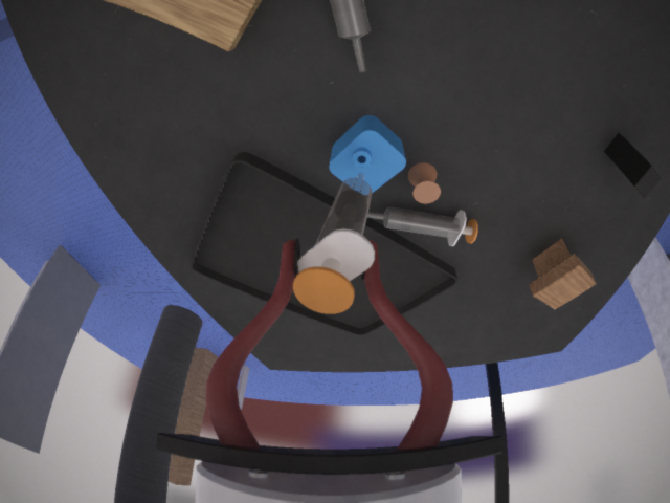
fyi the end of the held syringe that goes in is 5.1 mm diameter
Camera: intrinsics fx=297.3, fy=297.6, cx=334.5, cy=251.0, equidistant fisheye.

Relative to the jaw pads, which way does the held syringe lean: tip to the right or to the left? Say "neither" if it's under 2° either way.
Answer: Right
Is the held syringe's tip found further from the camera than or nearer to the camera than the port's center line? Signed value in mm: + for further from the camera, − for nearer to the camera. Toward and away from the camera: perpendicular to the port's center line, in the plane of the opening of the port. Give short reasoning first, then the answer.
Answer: Tip at (361, 175), port at (361, 159)
Gap along the axis ≈ 6.7 mm
Pushed straight in, it lands at (361, 169)
Its miss has a component of 10.0 px further from the camera
Scale that way ≈ 1.33 px/mm
Offset = 10.0 / 1.33 = 7.5 mm
=> 7.5
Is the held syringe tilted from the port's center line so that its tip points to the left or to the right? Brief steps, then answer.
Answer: Tip at (361, 175)
50 mm back along its center line: (348, 216)
If it were straight, that would be at (359, 233)
The difference has a component of 12.0 px to the left
At about 2.06 px/mm, that's 12.0 / 2.06 = 5.8 mm
Its rear end leans asin(5.8 / 50) = 7° that way, so its tip points to the right
=> Right
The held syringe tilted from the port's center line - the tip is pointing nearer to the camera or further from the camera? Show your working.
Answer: If it were straight, the held syringe would be seen about 35° from end-on
It's seen about 24° from end-on
Its rear end leans 35 - 24 = 11° nearer to the camera, so its tip points further from the camera
=> Further
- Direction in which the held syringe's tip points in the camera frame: [0.20, -0.60, 0.77]
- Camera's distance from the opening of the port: 18.7 cm
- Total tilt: 13°
